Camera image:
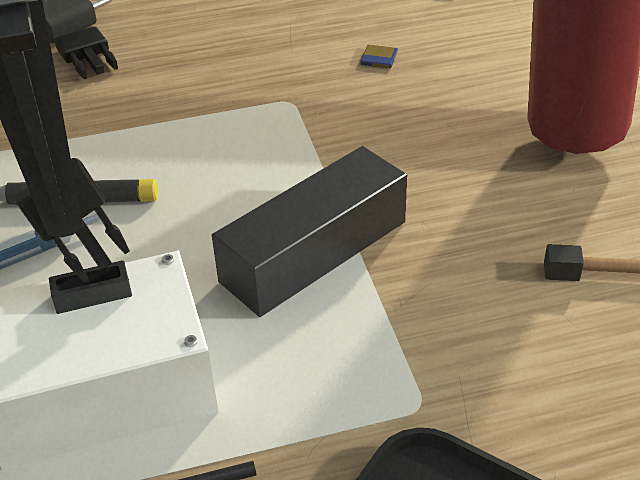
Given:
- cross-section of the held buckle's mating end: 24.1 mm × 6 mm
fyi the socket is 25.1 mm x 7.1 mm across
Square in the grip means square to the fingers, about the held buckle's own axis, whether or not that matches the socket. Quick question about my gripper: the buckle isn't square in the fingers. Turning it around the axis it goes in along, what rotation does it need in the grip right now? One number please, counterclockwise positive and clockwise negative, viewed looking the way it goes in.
-21°
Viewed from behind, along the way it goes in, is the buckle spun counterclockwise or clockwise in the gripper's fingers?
counterclockwise
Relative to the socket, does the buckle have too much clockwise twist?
No.
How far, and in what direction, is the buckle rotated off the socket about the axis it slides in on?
17 degrees counterclockwise
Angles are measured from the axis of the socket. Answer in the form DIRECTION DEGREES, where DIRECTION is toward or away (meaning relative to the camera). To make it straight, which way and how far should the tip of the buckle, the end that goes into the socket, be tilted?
away 14
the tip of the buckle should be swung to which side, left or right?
left
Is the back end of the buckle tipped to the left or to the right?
left
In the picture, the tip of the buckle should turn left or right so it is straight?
left
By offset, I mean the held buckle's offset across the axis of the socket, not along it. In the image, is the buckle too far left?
No
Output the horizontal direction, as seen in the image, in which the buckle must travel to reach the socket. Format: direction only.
left
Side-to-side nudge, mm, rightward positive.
-7.6 mm
